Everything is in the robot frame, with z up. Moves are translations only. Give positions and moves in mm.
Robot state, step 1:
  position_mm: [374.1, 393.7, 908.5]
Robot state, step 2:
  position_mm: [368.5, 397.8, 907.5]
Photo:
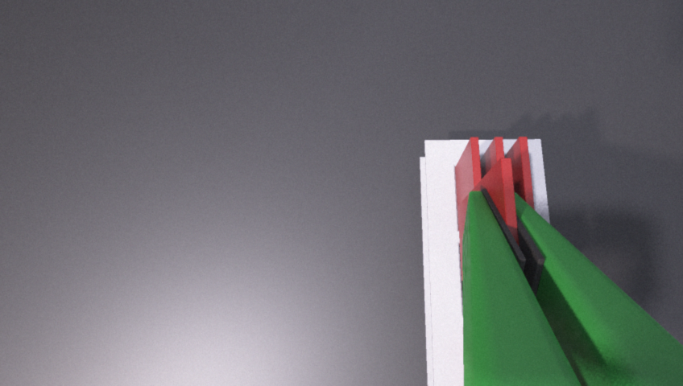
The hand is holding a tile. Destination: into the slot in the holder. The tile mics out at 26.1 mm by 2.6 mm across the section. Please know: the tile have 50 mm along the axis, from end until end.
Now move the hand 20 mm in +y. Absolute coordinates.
[368.5, 417.8, 907.5]
